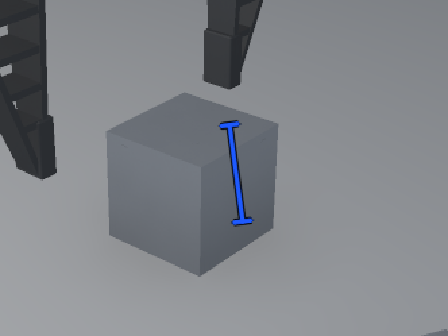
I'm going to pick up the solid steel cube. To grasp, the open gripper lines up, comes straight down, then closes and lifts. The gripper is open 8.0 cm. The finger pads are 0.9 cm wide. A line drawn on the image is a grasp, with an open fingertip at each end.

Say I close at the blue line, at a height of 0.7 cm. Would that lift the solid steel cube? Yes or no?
No
